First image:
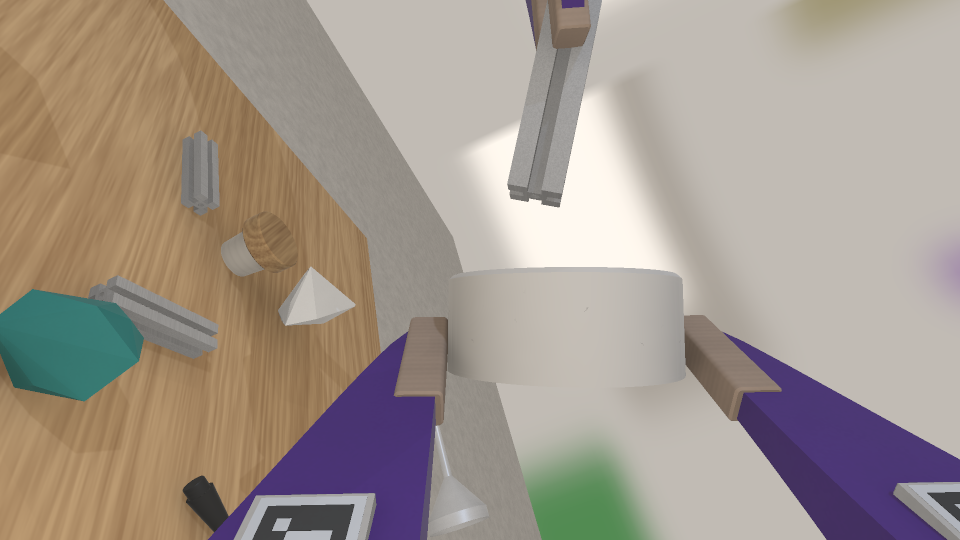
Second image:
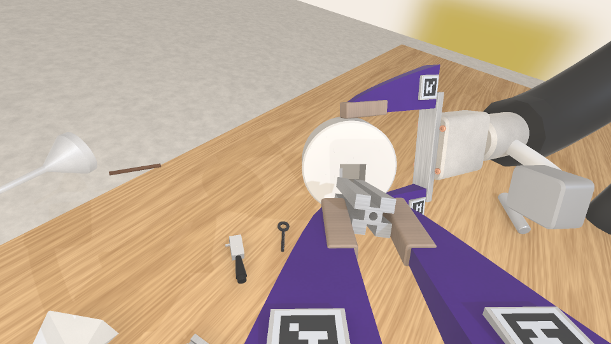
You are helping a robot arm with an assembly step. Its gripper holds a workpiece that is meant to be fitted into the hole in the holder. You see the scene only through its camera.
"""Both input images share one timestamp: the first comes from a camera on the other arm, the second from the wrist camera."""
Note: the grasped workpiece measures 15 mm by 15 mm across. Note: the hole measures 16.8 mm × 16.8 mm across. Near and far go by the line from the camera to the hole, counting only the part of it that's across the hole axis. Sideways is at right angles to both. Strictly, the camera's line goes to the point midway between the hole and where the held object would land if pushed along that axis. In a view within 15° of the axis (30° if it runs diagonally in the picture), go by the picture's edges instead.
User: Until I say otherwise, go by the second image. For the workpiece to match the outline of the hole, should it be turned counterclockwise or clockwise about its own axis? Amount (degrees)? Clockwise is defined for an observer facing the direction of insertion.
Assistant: 8° counterclockwise
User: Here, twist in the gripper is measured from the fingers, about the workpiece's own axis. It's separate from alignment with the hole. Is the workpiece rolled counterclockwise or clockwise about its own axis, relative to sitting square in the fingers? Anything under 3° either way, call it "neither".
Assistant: Clockwise
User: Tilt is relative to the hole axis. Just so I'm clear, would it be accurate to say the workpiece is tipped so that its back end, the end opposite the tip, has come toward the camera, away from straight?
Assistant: Yes
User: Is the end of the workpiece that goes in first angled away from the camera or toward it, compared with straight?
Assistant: away
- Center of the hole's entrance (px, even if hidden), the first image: (542, 276)
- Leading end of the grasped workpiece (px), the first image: (534, 196)
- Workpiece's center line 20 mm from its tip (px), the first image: (548, 130)
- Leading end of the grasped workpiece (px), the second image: (348, 191)
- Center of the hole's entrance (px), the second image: (352, 176)
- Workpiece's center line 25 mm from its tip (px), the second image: (356, 199)
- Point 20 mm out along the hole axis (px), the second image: (358, 187)
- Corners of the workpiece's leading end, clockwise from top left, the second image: (337, 176), (363, 180), (359, 206), (333, 202)
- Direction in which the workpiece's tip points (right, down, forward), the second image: [-0.01, -0.09, 1.00]
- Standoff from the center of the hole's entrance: 23.4 mm
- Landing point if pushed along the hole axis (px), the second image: (343, 178)
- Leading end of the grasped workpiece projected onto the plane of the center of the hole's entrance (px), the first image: (535, 278)
